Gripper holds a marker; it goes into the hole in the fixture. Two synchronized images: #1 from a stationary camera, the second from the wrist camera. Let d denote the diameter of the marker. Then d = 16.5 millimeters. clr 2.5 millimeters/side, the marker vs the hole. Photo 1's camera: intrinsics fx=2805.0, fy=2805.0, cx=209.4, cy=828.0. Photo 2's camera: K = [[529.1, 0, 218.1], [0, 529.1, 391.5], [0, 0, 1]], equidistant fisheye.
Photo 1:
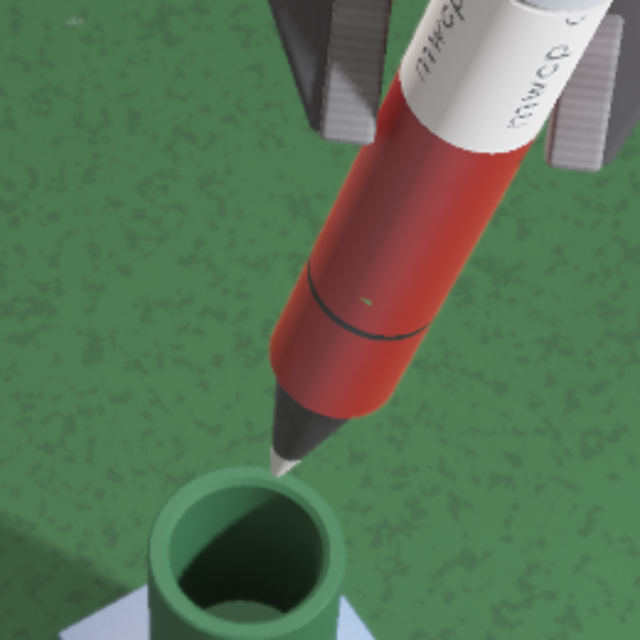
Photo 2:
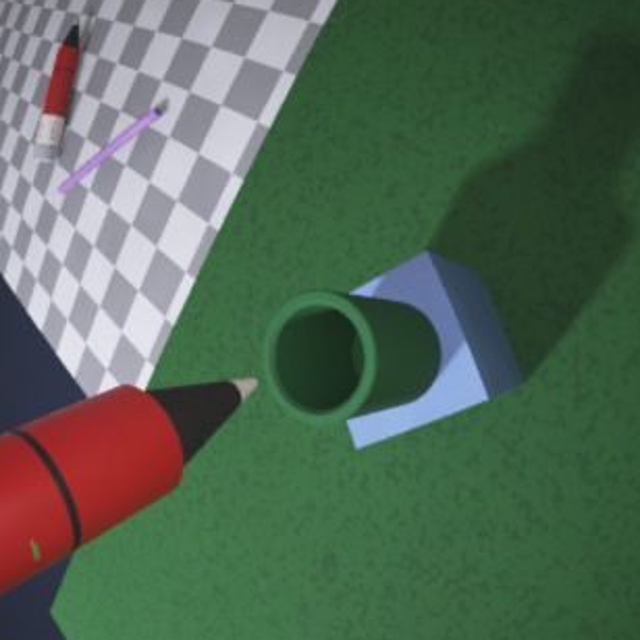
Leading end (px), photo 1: (276, 471)
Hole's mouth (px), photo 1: (246, 550)
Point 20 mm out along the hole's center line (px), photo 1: (249, 477)
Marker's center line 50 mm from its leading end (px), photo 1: (394, 243)
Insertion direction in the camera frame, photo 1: [-0.01, 0.39, 0.92]
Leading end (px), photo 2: (253, 382)
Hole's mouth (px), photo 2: (314, 357)
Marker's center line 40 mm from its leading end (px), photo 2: (55, 484)
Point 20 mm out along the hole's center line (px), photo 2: (251, 361)
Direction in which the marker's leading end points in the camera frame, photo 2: [0.65, -0.32, 0.69]
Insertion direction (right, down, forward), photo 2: [0.68, -0.08, 0.73]
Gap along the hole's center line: 19.9 mm
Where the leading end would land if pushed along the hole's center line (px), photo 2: (316, 375)
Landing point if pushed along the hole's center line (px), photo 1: (271, 544)
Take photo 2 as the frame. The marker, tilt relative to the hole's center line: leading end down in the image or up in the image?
Up
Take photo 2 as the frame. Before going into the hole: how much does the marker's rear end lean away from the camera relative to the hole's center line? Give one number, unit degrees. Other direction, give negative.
1
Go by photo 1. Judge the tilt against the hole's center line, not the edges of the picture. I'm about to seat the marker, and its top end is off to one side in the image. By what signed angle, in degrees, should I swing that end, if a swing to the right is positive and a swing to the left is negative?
-14°
